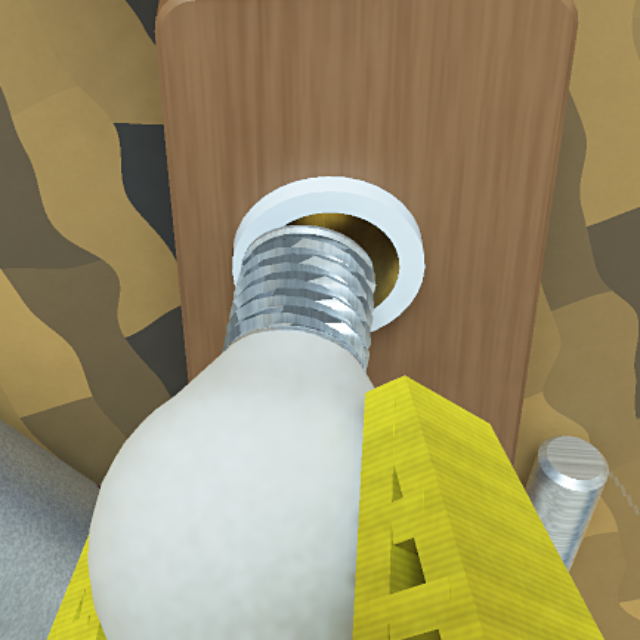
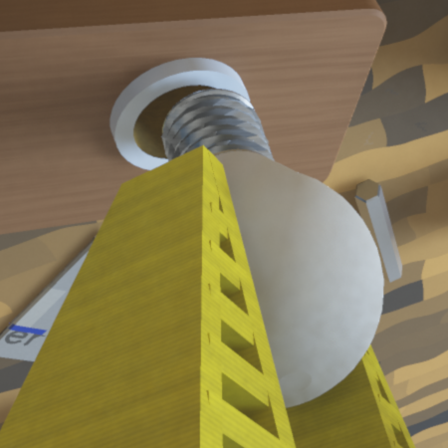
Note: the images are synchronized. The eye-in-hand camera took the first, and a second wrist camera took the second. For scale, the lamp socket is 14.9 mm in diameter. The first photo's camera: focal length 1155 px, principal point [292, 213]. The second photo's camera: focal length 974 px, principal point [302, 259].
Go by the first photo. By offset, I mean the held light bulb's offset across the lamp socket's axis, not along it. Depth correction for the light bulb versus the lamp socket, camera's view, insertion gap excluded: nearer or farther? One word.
farther

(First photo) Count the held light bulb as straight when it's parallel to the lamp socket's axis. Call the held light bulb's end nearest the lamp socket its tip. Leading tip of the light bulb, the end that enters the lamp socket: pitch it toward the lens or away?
Away

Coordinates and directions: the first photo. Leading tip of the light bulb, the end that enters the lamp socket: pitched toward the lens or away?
Toward the lens

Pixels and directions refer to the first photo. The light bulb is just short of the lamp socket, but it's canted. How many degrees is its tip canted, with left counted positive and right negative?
-7.6°

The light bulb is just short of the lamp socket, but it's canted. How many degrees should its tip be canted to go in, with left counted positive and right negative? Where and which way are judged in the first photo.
+7.6°

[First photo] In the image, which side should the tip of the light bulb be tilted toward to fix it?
Left

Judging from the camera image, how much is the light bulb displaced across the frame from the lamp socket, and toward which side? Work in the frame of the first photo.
2 mm toward the left
